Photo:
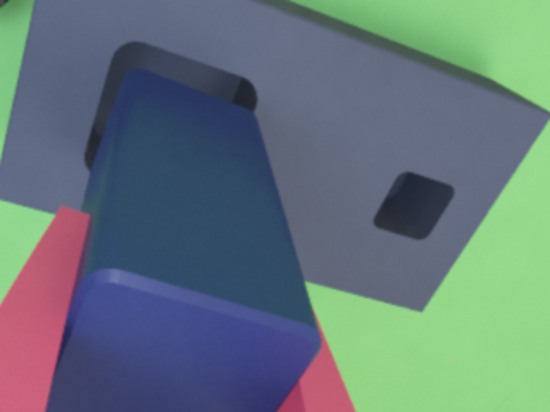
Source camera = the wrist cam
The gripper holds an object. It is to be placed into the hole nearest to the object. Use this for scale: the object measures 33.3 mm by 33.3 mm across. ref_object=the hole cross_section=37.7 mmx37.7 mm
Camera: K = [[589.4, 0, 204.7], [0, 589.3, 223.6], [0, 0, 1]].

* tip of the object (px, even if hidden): (172, 149)
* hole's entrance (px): (169, 130)
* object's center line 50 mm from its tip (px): (171, 278)
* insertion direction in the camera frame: [-0.08, -0.49, 0.87]
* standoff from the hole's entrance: 9.5 mm
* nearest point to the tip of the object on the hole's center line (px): (170, 144)
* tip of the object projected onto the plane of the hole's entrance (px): (171, 135)
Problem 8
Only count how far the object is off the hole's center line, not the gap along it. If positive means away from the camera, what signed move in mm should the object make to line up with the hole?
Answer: -1.4 mm
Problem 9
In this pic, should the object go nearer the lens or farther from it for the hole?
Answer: Nearer
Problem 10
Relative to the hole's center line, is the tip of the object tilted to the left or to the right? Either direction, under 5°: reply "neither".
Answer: neither
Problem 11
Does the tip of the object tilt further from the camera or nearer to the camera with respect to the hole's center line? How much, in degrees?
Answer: nearer, 4°
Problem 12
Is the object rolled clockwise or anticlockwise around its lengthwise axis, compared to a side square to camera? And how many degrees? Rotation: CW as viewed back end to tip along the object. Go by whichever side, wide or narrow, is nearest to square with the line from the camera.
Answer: clockwise, 20°
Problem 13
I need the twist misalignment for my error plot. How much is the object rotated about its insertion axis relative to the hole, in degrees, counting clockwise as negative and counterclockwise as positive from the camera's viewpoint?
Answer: -2°
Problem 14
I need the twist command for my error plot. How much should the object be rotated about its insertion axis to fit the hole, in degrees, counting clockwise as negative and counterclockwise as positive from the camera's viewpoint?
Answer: 2°
